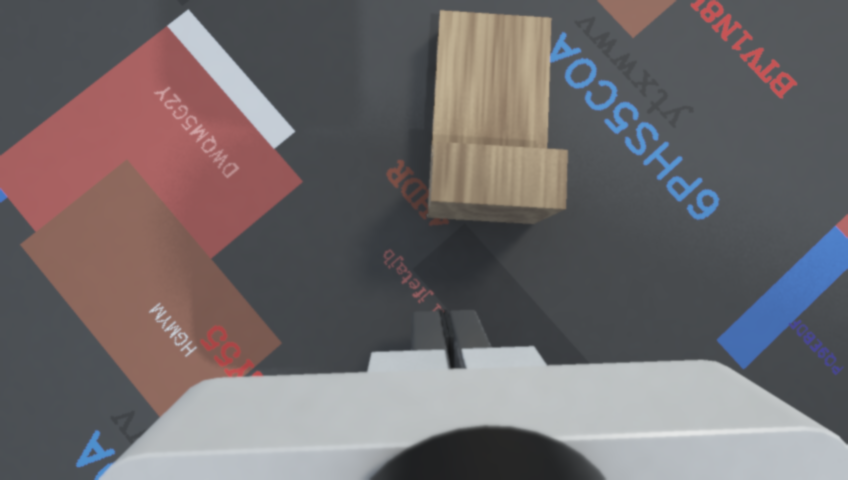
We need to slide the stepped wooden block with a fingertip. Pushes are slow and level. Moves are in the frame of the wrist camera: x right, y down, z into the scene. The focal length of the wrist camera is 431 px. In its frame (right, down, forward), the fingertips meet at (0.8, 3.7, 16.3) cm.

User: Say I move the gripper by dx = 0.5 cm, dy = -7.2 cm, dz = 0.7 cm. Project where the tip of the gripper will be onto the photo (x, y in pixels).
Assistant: (456, 153)

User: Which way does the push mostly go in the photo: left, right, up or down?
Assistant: up

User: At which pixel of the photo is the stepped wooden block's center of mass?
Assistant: (489, 135)

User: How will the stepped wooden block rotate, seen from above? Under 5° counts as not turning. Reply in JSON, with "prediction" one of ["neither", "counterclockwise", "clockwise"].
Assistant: {"prediction": "clockwise"}
